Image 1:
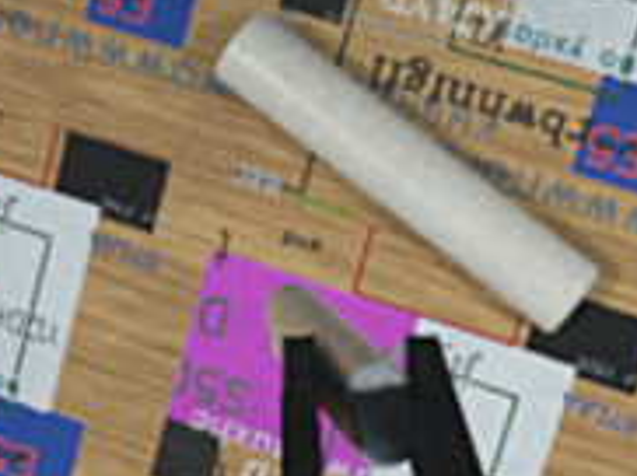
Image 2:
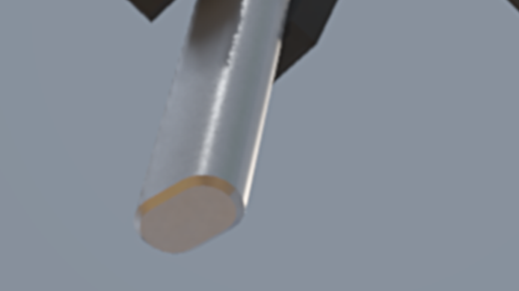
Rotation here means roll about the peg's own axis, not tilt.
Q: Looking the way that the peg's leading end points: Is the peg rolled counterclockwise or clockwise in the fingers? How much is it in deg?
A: Counterclockwise, 10.1°

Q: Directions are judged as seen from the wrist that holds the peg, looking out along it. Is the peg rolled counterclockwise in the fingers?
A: Yes

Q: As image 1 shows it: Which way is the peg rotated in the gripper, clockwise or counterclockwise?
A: Counterclockwise

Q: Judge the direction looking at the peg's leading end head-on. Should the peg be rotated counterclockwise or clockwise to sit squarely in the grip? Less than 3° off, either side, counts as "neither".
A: Counterclockwise

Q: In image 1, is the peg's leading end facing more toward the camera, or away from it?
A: Away
